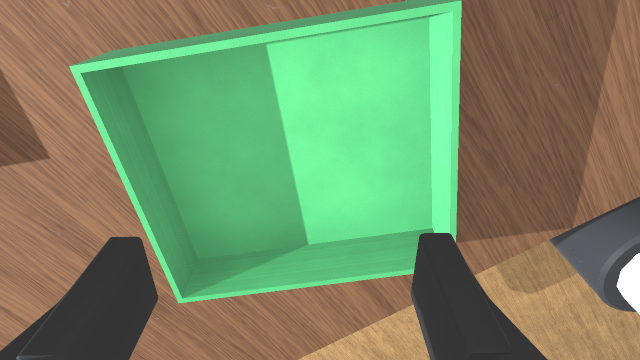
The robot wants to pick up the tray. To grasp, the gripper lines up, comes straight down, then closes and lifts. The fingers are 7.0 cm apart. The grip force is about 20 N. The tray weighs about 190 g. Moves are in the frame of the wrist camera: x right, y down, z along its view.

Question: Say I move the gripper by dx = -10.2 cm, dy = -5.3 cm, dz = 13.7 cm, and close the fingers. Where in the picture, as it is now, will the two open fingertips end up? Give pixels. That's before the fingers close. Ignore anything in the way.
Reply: (85, 133) and (197, 132)

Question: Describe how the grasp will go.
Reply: It's held firmly, and lifts cleanly.
